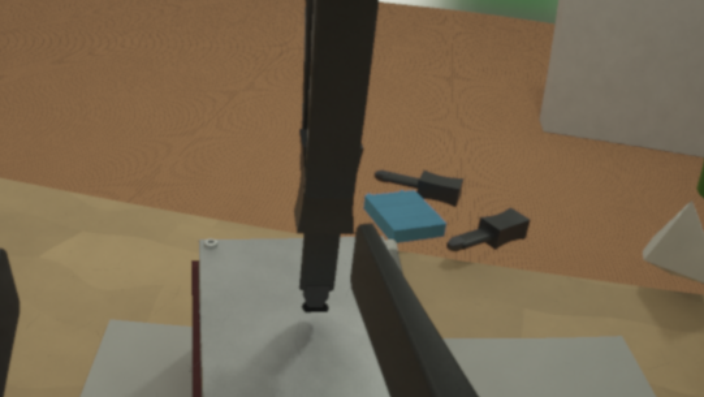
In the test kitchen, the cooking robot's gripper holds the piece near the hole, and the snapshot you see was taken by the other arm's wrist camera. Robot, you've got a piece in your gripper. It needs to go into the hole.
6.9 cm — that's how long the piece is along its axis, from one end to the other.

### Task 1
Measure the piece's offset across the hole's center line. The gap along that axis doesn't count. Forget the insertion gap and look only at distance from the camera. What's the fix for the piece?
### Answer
Move it away from the camera.
